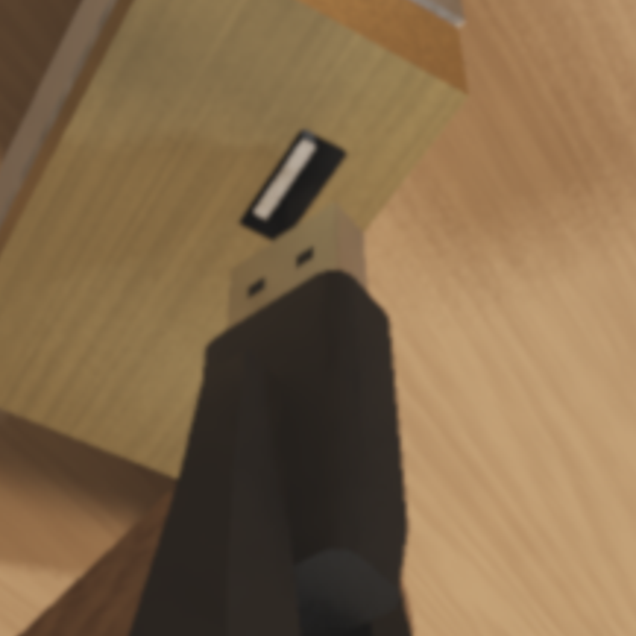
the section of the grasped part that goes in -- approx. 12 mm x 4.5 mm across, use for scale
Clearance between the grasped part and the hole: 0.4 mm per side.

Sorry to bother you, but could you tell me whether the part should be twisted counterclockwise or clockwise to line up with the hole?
Counterclockwise
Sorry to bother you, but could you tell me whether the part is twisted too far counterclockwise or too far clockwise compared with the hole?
Clockwise
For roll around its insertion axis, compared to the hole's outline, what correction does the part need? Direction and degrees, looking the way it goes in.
Counterclockwise 22°
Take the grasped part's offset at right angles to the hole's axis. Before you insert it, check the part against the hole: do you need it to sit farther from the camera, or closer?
Farther
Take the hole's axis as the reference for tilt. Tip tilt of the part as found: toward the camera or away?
As found, the tip is tilted 2° away from the camera.
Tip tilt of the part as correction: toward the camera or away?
As correction, the tip should be tilted 2° toward the camera.
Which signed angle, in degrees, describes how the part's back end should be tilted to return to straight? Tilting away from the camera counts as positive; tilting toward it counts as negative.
+2°
